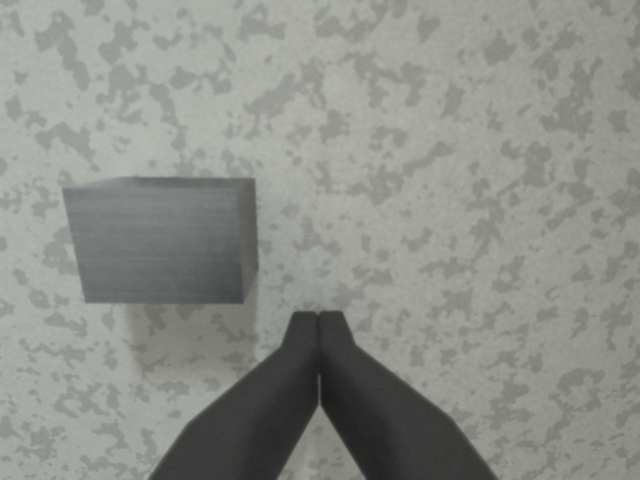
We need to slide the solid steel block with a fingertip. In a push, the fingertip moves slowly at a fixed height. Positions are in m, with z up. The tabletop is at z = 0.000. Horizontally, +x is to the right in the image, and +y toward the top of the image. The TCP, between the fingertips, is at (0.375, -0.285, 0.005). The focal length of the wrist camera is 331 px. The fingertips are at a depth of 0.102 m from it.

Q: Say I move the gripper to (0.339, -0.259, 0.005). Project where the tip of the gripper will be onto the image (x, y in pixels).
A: (193, 262)

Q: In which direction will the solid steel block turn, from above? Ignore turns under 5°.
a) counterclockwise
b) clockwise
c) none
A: c
